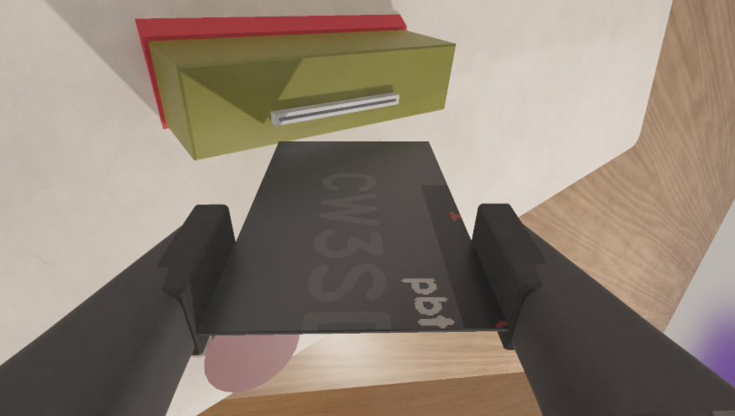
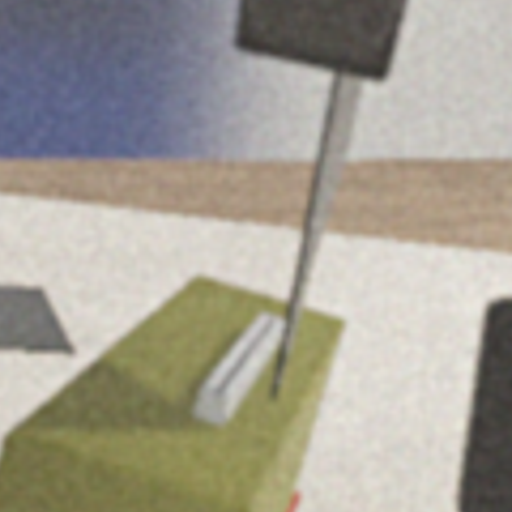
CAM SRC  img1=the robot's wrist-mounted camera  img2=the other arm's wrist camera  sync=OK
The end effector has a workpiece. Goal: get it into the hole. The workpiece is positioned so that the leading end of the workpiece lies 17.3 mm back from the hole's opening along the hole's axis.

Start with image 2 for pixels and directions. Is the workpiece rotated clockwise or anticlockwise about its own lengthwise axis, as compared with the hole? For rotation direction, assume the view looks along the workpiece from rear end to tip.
anticlockwise
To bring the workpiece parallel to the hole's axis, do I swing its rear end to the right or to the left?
right
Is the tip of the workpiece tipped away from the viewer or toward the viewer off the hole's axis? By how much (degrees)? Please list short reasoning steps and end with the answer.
If it were straight, the workpiece would be seen about 80° from end-on
It's seen about 45° from end-on
Its rear end leans 80 - 45 = 35° toward the viewer, so its tip points away from the viewer
=> 35° away
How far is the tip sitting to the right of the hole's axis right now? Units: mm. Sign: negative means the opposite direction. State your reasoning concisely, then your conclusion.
Tip at (312, 261), hole at (248, 351)
Gap along the axis ≈ 17.3 mm
Pushed straight in, it lands at (279, 372)
Its miss has a component of 36.2 px to the right
Scale that way ≈ 6.72 px/mm
Offset = 36.2 / 6.72 = 5.4 mm
=> 5.4
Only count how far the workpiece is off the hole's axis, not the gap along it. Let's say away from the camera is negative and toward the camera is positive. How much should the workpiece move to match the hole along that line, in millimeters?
-7.0 mm
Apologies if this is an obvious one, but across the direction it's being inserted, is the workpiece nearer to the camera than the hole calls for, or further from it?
nearer
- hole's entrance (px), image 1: (343, 108)
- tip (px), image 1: (354, 142)
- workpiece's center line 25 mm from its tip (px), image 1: (354, 173)
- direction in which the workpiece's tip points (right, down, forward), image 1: [-0.03, -0.53, 0.85]
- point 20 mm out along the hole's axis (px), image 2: (284, 226)
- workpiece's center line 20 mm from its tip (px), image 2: (334, 157)
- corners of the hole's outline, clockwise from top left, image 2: (268, 318), (276, 320), (223, 393), (213, 390)
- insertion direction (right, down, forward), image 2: [-0.26, 0.94, 0.23]
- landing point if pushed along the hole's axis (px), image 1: (328, 126)
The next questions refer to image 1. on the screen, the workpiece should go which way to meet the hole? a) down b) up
b
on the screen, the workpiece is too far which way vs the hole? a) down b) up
a
